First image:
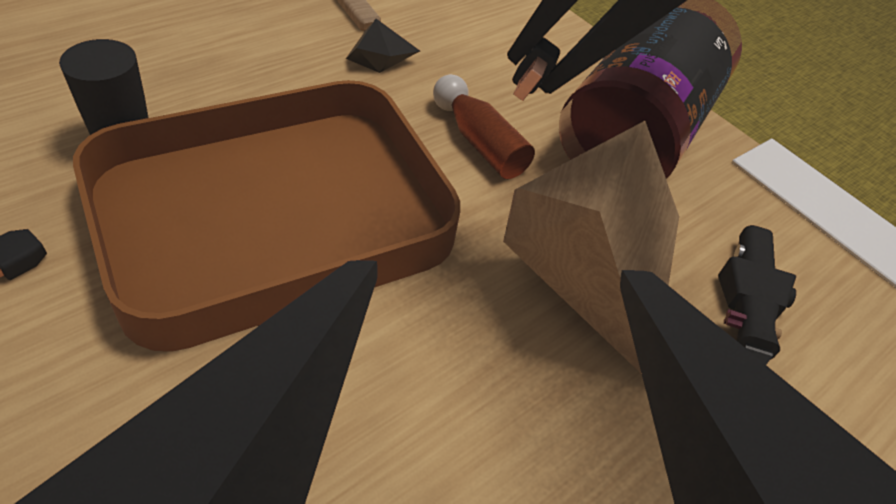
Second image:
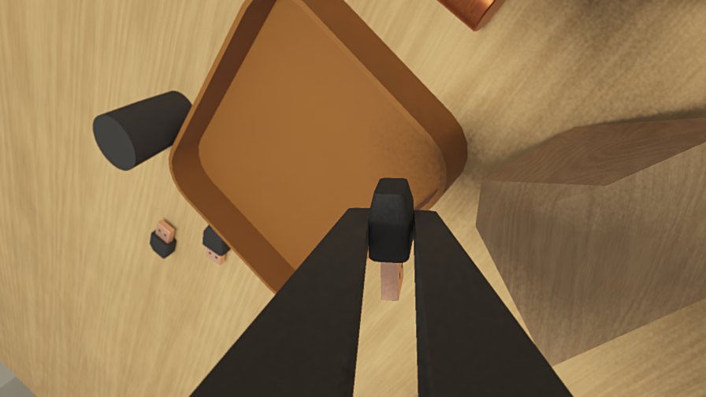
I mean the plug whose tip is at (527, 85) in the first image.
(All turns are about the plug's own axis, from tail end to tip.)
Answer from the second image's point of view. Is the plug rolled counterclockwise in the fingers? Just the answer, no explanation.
No
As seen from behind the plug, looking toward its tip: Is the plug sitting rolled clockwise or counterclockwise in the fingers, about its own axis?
Clockwise
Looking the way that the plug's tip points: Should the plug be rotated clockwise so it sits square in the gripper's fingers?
No
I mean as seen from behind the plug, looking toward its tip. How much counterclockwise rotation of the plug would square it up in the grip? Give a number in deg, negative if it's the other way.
6.2
